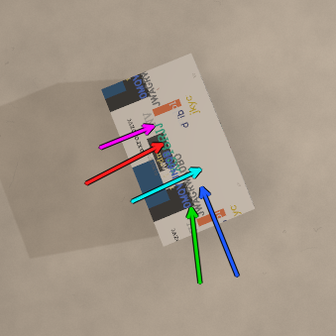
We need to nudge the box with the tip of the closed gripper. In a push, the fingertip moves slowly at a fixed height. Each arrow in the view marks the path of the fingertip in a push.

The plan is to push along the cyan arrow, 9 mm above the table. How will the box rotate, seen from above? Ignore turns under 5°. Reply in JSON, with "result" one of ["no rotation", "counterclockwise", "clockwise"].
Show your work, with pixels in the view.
The push goes from (132, 201) to (199, 169).
In the view, it goes mostly right.
The center of mass is at (184, 150).
The push's line passes below the center of mass.
Pushing right, below the center of mass, turns it counterclockwise.
Answer: {"result": "counterclockwise"}
